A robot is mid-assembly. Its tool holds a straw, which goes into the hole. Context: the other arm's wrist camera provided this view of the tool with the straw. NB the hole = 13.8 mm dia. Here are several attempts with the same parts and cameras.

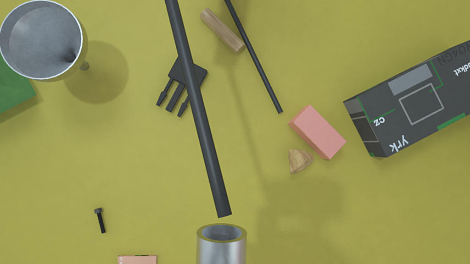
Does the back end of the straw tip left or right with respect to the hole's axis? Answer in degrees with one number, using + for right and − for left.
-16

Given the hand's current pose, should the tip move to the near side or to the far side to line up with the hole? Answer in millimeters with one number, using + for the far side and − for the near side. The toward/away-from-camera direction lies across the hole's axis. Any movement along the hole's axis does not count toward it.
-1.3

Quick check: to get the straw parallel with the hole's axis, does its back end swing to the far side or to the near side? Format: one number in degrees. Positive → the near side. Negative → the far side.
15

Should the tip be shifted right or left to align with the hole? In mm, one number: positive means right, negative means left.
-1.0

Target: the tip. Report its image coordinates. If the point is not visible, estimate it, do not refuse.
(225, 216)

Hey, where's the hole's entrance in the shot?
(221, 232)

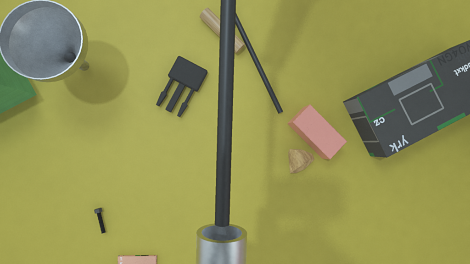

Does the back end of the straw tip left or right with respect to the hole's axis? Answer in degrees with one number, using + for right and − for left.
0

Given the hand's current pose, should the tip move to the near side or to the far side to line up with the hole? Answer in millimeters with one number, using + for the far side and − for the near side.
0.0

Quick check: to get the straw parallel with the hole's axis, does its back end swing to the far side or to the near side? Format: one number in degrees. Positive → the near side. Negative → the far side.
0

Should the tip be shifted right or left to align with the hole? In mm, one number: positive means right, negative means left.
0.0

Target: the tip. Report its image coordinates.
(222, 224)

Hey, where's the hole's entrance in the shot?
(221, 232)

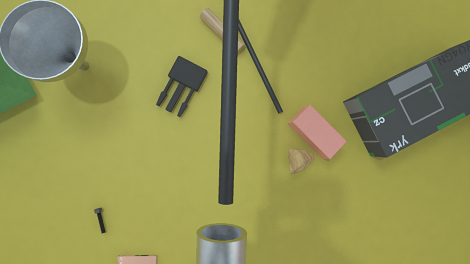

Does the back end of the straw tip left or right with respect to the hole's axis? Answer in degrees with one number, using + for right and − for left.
0

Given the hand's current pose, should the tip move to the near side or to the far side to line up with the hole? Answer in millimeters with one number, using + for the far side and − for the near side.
1.1

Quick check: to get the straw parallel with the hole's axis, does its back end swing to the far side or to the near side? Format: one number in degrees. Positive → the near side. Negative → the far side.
0

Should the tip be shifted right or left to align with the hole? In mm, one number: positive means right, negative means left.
-1.0

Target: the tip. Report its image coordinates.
(225, 202)

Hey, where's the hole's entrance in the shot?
(221, 232)

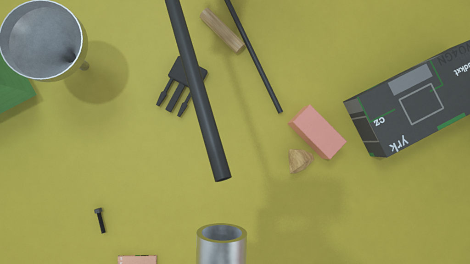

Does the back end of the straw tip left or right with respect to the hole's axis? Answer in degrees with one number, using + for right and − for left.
-18

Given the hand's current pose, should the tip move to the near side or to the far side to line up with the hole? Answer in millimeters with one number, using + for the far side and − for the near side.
14.8

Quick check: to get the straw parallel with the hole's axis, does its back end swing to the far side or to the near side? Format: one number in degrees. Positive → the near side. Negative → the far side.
22

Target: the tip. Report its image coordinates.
(223, 179)

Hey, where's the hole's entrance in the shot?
(221, 232)

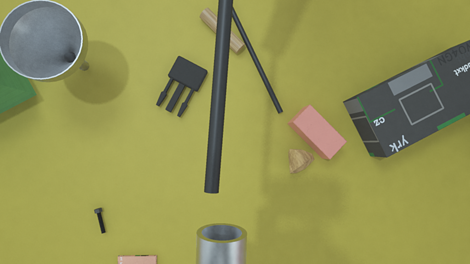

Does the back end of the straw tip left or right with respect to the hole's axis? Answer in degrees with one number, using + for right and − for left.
3

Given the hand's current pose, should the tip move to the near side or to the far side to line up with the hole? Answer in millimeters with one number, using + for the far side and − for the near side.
-1.0

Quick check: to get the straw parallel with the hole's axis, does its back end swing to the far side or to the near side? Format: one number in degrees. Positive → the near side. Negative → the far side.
4

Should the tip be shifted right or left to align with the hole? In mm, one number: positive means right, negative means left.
4.0

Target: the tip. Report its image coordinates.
(211, 192)

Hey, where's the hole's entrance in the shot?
(221, 232)

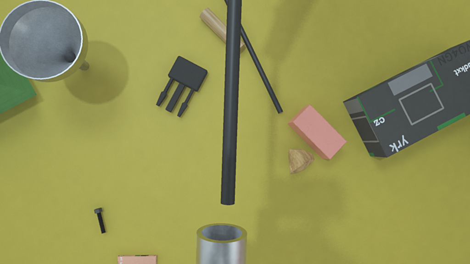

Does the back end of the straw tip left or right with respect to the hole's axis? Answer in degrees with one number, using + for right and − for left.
0

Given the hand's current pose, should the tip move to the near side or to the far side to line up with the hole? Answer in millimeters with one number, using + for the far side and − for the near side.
-5.0

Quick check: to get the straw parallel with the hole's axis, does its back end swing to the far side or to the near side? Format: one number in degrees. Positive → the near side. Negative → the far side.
1

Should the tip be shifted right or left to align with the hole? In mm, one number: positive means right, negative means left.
-1.8

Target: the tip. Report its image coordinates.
(227, 203)

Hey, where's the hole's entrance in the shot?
(221, 232)
